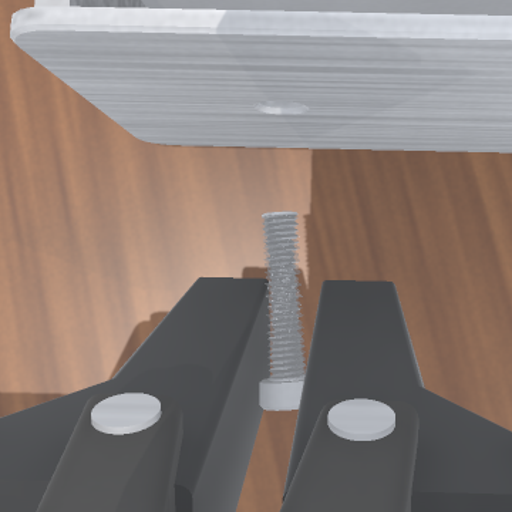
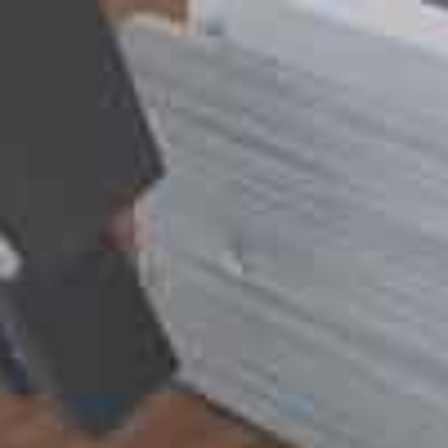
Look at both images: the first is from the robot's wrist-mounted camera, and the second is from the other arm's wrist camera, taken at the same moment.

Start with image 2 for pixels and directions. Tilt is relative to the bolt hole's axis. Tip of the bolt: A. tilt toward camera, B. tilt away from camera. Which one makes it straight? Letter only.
A
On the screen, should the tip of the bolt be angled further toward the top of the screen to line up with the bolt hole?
No
